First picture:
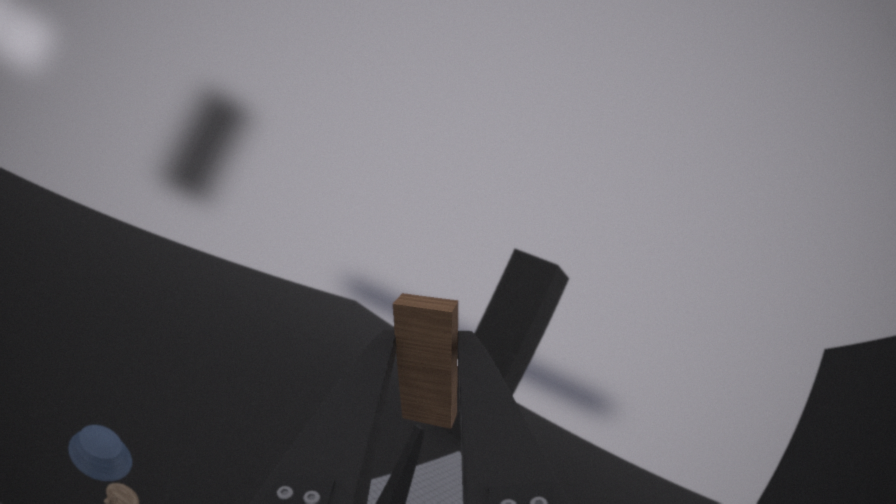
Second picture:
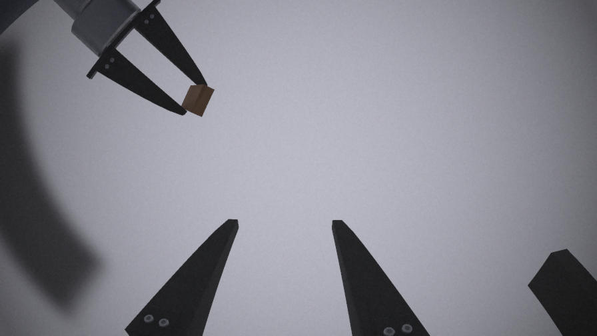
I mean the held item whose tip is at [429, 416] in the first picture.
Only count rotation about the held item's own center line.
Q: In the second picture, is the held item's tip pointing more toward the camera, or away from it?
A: toward
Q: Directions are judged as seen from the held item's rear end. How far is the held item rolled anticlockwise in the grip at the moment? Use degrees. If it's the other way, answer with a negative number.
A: -16
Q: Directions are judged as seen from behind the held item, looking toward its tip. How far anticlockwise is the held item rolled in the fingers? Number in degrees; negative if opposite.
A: -16
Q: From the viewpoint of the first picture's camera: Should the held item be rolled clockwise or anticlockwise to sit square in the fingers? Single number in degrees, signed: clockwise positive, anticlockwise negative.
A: -16
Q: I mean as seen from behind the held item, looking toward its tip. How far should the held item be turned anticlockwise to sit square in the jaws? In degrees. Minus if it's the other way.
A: 16
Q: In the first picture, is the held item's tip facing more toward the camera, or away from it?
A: away
